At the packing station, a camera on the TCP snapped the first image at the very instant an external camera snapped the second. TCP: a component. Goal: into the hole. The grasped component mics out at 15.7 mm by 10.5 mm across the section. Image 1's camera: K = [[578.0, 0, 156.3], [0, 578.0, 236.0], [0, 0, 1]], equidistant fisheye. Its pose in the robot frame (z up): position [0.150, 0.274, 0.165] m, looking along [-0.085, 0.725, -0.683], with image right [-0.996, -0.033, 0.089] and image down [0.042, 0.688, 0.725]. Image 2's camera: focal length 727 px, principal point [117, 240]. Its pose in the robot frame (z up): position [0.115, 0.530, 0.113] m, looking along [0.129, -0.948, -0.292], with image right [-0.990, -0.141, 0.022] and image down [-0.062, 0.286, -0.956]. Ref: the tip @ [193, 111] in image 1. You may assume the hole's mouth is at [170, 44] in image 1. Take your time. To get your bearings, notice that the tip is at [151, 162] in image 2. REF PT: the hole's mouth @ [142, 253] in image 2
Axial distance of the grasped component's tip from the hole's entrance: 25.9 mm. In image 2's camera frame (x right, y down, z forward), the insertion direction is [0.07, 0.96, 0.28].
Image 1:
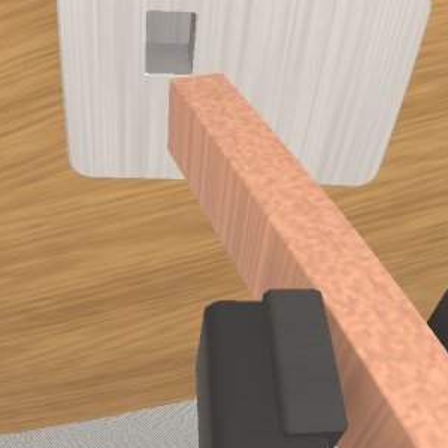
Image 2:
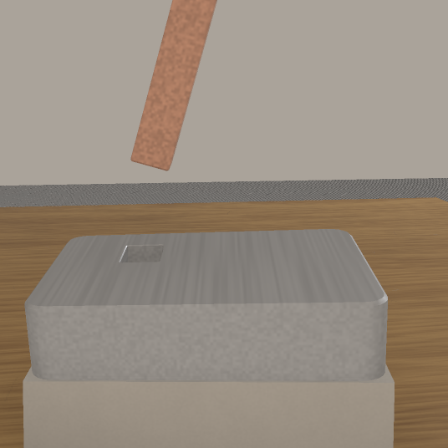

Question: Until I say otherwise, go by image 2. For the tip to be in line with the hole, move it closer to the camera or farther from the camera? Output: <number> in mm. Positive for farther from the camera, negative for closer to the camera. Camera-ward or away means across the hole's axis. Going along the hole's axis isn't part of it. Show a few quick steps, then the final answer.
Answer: Image 2: tip at [151, 162], hole at [142, 253]
Image 1: tip at [193, 111], hole at [170, 44]
Let g be the gap along the axis, d the offset away from image 2's camera, and s the offset to the right in image 2
s ≈ 4.0 mm
In image 2 it looks 24.4 mm out along the axis: 0.95 g + 0.3 d = 24.4
In image 1 it looks 12.8 mm out along the axis: 0.46 g - 0.89 d - 0.04 s = 12.8
Solving: g = 26.0 mm, d = -1.1 mm
=> +1.1
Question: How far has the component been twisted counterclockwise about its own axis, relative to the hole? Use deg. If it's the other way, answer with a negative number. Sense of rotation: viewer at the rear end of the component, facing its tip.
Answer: +1
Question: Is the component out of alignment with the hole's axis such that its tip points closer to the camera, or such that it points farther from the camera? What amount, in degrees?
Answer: Closer, 1 deg
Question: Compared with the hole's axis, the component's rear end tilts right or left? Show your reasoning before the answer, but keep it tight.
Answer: Tip at [151, 162]
30 mm back along its center line: [181, 52]
If it were straight, that would be at [145, 48]
The difference has a component of 36.4 px right
At about 3.85 px/mm, that's 36.4 / 3.85 = 9.5 mm
Its rear end leans asin(9.5 / 30) = 18° that way, so its tip points left
=> Right
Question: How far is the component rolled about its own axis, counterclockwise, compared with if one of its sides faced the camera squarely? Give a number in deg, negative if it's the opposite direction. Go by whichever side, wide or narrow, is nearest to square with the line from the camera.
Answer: -2
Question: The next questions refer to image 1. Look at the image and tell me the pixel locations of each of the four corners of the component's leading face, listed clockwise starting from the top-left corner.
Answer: [170, 80], [220, 73], [214, 139], [168, 147]
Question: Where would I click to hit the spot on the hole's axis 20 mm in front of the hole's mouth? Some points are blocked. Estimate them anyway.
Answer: [171, 91]
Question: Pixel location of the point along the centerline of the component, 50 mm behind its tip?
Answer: [329, 307]
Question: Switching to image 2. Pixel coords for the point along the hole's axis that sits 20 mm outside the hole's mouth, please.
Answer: [138, 183]
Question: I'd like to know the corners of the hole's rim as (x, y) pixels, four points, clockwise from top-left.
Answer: [127, 245], [163, 244], [158, 261], [119, 262]
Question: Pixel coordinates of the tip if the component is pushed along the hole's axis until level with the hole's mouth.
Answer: [156, 253]
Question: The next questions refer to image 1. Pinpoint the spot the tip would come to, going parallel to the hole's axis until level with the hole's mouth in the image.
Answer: [188, 47]
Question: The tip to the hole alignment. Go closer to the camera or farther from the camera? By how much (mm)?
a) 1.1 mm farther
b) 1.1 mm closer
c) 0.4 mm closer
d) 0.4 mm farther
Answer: b
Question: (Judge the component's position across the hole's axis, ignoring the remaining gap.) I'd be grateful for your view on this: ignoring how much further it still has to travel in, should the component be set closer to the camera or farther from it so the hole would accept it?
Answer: closer
